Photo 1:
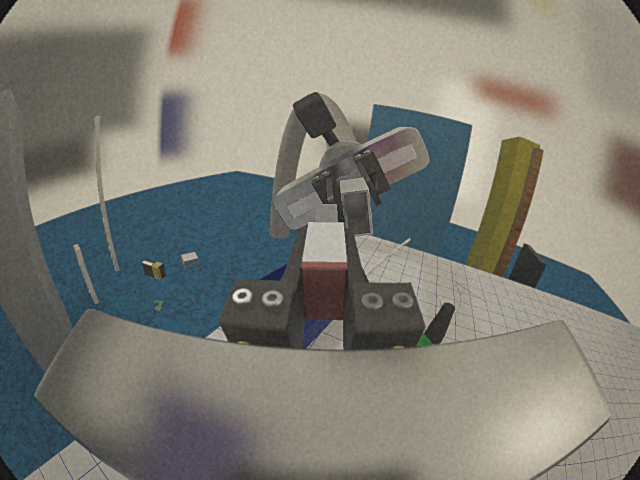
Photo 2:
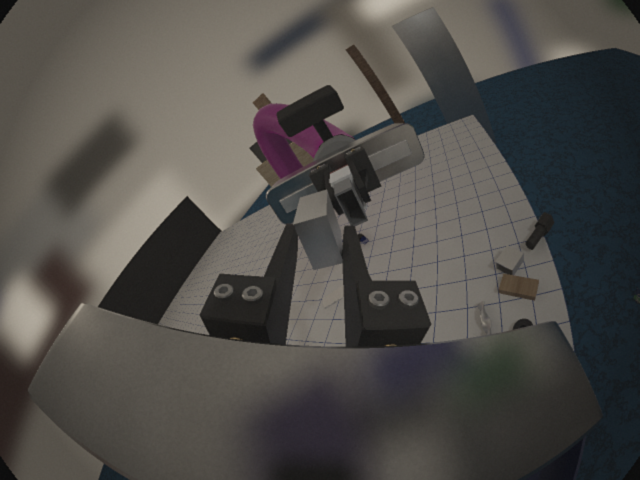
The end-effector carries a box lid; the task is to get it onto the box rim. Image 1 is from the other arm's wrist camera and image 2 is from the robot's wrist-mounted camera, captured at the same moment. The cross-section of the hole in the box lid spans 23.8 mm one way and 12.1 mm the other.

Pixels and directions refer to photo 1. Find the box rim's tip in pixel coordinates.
(326, 222)

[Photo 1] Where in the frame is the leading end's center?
(357, 214)

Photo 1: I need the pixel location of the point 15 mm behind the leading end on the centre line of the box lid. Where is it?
(355, 205)

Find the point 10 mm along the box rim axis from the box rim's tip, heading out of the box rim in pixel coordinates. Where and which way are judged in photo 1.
(327, 214)

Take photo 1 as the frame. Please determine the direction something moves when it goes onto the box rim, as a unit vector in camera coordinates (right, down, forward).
[-0.04, 0.54, -0.84]

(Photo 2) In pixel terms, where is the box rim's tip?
(351, 207)

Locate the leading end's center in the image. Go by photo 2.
(321, 214)

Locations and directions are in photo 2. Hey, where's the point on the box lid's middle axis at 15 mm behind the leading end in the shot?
(320, 228)

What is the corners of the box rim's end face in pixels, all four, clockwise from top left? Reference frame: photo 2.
(334, 194), (351, 186), (368, 220), (351, 228)

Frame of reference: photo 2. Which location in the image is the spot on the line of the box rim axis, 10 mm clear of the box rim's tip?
(353, 214)

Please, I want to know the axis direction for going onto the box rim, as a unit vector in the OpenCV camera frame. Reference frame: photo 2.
[0.05, -0.46, 0.89]

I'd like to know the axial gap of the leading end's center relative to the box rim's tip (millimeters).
1.7

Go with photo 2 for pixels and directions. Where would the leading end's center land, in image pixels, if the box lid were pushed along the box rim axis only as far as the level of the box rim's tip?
(321, 213)

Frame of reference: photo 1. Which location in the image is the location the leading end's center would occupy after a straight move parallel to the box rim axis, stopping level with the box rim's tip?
(357, 215)

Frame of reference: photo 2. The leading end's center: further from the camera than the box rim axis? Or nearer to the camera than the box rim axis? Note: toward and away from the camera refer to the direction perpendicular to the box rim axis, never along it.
further

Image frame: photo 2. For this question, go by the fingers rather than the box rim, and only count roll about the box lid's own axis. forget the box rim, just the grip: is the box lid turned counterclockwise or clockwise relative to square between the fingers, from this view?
counterclockwise

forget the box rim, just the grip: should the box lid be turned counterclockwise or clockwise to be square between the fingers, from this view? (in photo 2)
clockwise

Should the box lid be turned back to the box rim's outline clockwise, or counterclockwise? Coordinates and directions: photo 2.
counterclockwise

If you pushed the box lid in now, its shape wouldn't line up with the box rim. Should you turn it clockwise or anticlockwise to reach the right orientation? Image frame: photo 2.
Turn it anticlockwise.

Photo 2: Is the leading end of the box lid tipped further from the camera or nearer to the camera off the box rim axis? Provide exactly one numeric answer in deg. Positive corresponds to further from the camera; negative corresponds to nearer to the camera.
-6

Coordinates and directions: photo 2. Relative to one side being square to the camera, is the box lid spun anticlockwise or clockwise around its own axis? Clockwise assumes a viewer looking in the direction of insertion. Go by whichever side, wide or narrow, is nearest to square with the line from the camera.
anticlockwise
